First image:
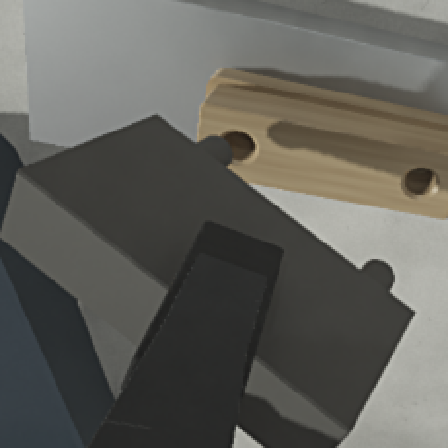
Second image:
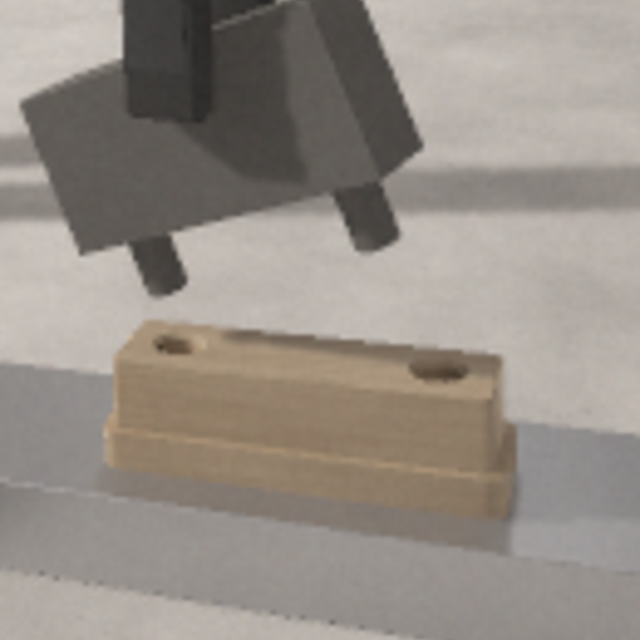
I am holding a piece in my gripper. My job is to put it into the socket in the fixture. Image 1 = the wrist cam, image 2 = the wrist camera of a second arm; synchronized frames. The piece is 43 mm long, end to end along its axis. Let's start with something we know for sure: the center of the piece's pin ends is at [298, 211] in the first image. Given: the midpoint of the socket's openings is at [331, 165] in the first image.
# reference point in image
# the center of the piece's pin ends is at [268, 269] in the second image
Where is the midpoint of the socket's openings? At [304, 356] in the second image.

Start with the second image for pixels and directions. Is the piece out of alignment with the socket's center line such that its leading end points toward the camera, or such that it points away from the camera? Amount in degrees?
toward, 6°

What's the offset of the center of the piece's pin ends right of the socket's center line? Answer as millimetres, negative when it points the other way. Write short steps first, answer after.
Leading end at [268, 269], socket at [304, 356]
Gap along the axis ≈ 17.0 mm
Pushed straight in, it lands at [271, 361]
Its miss has a component of 33.3 px left
Scale that way ≈ 5.68 px/mm
Offset = 33.3 / 5.68 = 5.9 mm
Final answer: -5.9

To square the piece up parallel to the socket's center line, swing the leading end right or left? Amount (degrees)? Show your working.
Leading end at [268, 269]
20 mm back along its center line: [225, 163]
If it were straight, that would be at [265, 158]
The difference has a component of 40.4 px left
At about 5.73 px/mm, that's 40.4 / 5.73 = 7.1 mm
Its rear end leans asin(7.1 / 20) = 21° that way, so its leading end points right
Final answer: left, 21°

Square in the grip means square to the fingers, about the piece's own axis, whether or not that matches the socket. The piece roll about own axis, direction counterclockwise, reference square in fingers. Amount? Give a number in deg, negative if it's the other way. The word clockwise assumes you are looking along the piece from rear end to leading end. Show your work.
Across its leading end, its midline runs from [154, 293] to [399, 240]
Square in the fingers, that would run from [148, 298] to [404, 236]
So it's rolled about 4° clockwise
Final answer: -4

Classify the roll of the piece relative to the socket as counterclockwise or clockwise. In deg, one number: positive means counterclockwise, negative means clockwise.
-17

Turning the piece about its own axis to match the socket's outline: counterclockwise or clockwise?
counterclockwise

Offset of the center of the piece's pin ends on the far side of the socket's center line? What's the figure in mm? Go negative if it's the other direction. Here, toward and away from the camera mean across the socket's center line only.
-2.3

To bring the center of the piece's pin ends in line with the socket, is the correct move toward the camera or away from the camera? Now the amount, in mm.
away, 2.3 mm
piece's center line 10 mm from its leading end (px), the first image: [274, 232]
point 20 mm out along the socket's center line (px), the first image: [322, 209]
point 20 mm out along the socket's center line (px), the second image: [301, 248]
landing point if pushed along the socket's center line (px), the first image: [308, 174]
